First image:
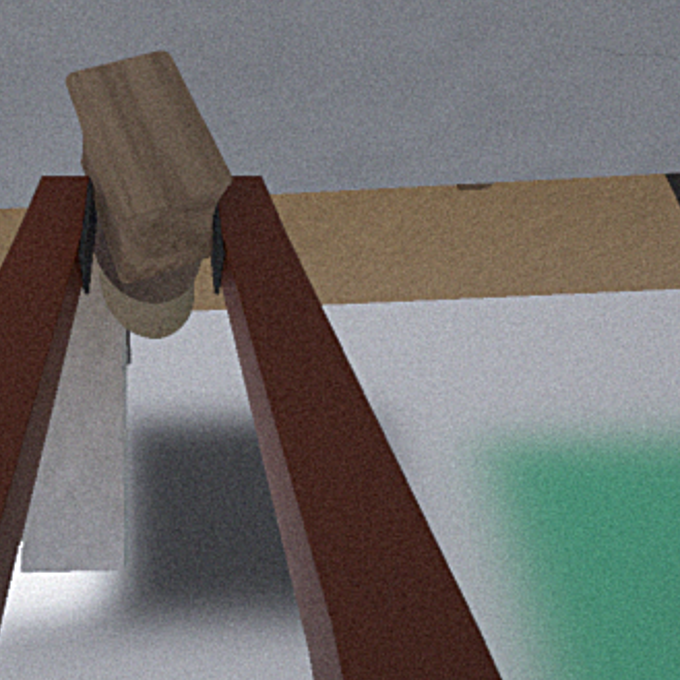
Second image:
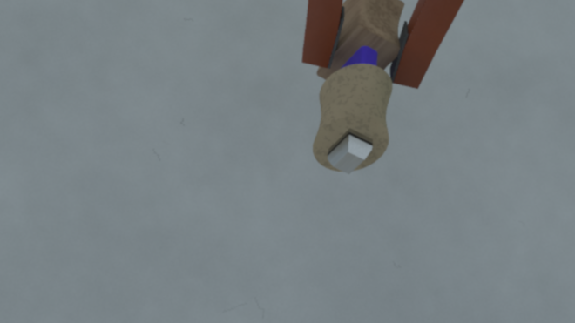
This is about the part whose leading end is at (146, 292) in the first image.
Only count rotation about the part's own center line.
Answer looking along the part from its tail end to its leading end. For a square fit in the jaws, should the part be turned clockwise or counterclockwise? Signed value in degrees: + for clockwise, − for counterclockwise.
19
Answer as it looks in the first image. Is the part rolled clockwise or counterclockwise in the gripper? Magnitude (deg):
Counterclockwise, 19°
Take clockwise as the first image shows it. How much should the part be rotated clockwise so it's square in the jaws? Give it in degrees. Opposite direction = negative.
19
